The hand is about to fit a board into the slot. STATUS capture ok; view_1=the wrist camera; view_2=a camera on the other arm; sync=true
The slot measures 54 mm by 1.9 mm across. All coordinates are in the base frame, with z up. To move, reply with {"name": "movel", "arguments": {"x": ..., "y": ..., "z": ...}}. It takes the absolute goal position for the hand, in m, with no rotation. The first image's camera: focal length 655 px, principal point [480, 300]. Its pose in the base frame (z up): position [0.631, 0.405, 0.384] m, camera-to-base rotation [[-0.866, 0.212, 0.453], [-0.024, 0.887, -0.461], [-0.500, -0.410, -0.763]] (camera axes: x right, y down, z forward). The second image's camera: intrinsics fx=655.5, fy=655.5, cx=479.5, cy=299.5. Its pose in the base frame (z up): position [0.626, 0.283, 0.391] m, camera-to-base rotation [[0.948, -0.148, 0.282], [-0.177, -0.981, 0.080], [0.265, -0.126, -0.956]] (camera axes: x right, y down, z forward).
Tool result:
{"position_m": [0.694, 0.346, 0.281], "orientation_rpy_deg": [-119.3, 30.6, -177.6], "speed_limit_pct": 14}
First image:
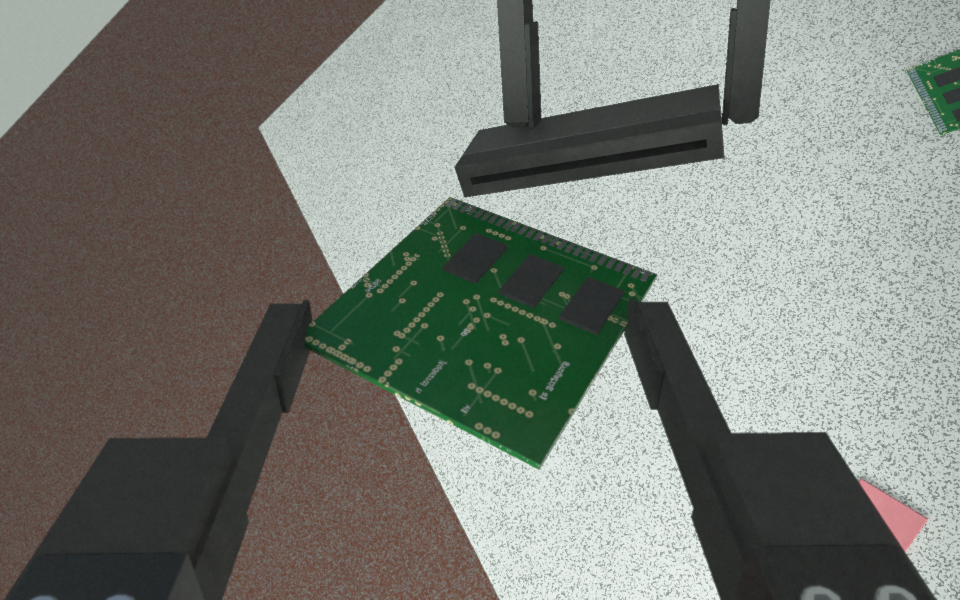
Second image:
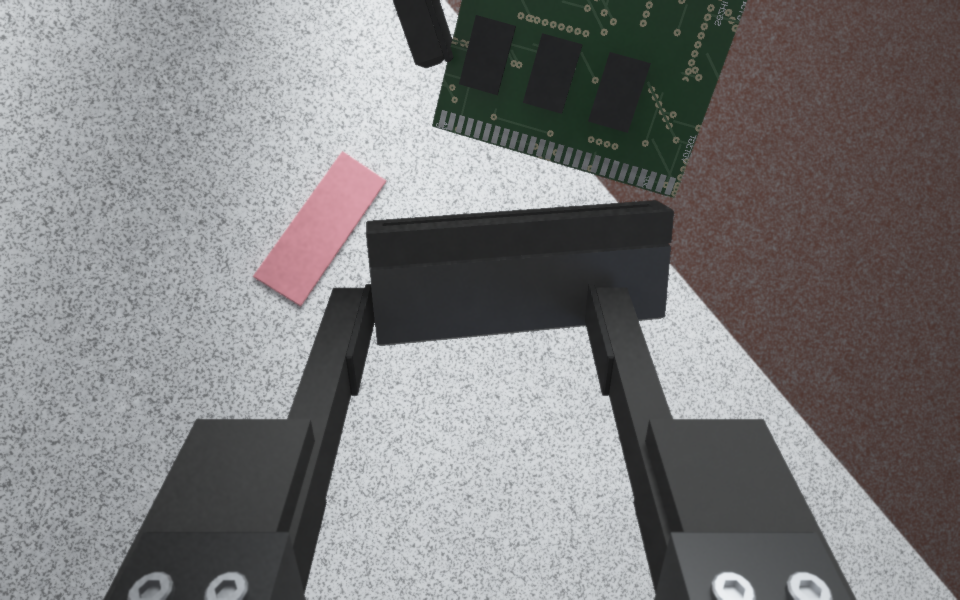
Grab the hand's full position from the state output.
[0.694, 0.346, 0.281]
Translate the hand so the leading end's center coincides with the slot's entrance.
{"name": "movel", "arguments": {"x": 0.682, "y": 0.334, "z": 0.287}}
